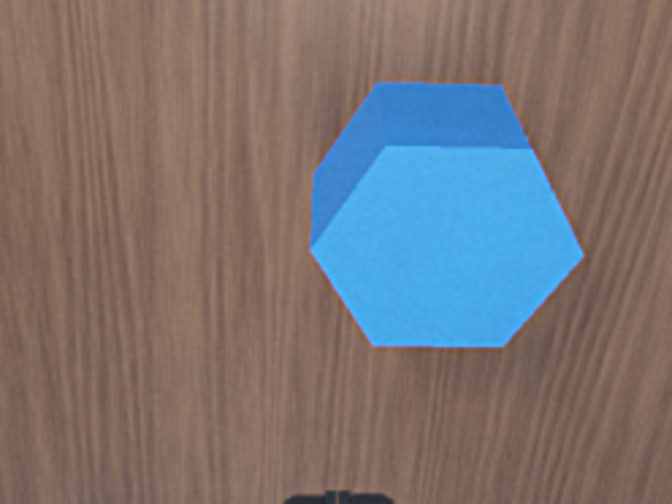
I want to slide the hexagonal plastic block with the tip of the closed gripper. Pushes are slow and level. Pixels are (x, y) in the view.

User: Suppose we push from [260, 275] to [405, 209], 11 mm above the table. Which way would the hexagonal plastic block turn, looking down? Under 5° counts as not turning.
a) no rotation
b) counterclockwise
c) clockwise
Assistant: a
